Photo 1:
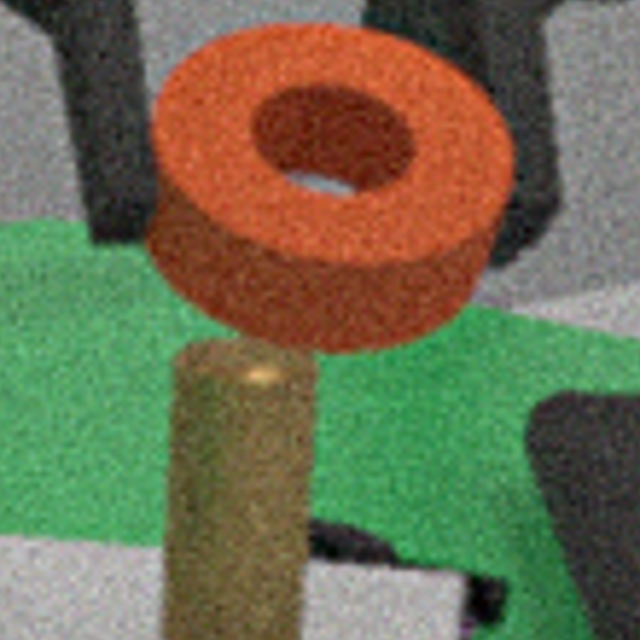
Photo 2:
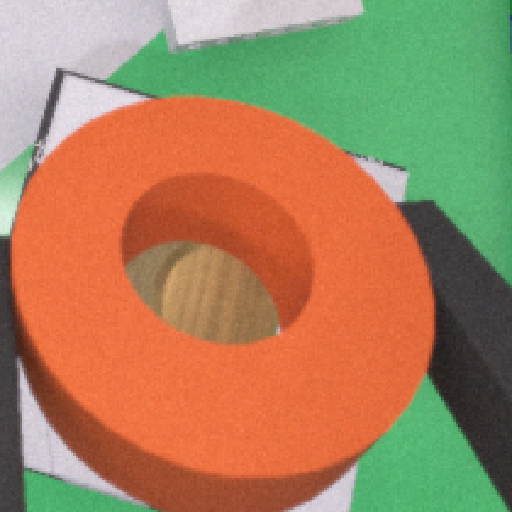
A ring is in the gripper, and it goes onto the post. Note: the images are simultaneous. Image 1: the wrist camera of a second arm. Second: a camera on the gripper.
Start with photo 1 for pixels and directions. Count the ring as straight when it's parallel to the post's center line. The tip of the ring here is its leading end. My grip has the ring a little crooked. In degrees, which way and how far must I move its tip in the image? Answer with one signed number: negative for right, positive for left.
-7°
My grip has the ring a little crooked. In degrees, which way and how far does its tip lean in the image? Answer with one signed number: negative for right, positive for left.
7°
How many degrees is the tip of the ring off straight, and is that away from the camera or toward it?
31°, away from the camera
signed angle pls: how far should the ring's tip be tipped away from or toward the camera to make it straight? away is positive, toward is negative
-31°
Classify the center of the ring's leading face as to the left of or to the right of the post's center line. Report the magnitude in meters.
Right, 0.0063 m
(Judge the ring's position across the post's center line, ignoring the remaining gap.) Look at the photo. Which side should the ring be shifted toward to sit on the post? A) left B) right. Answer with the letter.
A
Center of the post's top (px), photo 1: (246, 352)
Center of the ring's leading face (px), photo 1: (310, 230)
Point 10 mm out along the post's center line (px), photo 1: (250, 265)
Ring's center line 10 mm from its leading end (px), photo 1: (326, 162)
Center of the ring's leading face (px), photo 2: (194, 316)
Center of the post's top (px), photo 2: (218, 304)
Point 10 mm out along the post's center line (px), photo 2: (242, 314)
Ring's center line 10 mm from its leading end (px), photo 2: (209, 270)
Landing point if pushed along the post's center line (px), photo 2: (167, 302)
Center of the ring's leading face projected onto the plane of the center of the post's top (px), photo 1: (302, 352)
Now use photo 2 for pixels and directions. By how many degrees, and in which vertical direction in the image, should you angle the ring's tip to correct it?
31° up
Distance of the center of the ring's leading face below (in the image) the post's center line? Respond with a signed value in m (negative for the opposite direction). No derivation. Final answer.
-0.0003
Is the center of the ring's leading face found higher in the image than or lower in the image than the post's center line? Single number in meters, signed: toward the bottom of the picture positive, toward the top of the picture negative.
-0.0003
